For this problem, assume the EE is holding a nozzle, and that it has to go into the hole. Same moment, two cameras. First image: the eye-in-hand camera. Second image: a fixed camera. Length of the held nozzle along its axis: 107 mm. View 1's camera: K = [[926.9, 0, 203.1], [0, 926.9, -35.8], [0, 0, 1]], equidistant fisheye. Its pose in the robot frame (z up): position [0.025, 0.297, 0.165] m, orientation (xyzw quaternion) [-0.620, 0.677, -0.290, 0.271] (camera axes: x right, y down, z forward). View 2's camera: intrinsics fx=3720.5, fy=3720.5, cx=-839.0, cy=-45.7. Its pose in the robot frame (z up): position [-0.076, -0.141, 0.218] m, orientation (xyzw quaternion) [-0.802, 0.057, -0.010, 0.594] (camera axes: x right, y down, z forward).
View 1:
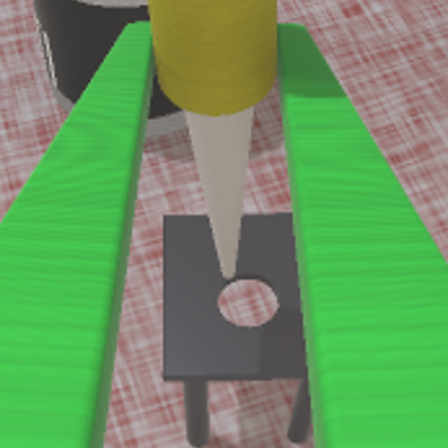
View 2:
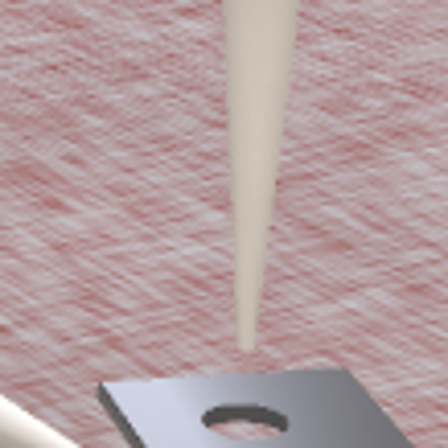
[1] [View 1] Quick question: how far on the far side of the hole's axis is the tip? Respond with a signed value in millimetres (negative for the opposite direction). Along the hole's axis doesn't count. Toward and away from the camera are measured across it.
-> 1
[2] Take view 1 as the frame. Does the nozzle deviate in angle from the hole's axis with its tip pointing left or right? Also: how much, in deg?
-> Right, 2.5°
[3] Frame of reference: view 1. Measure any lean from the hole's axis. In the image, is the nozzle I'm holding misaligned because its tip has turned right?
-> Yes
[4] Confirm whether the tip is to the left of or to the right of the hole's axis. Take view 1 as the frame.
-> Left
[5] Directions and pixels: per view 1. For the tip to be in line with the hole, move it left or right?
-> Right
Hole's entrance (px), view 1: (248, 299)
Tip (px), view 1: (228, 273)
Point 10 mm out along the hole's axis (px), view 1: (250, 274)
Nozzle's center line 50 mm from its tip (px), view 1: (217, 87)
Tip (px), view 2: (245, 347)
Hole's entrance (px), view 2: (245, 421)
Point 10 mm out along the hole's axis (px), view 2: (248, 349)
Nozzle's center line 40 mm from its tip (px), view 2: (258, 50)
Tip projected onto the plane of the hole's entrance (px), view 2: (243, 409)
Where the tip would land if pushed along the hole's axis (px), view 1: (227, 295)
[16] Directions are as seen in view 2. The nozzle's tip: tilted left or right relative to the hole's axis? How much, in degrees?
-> Left, 0.4°
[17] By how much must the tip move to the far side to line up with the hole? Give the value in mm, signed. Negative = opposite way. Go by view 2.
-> -4
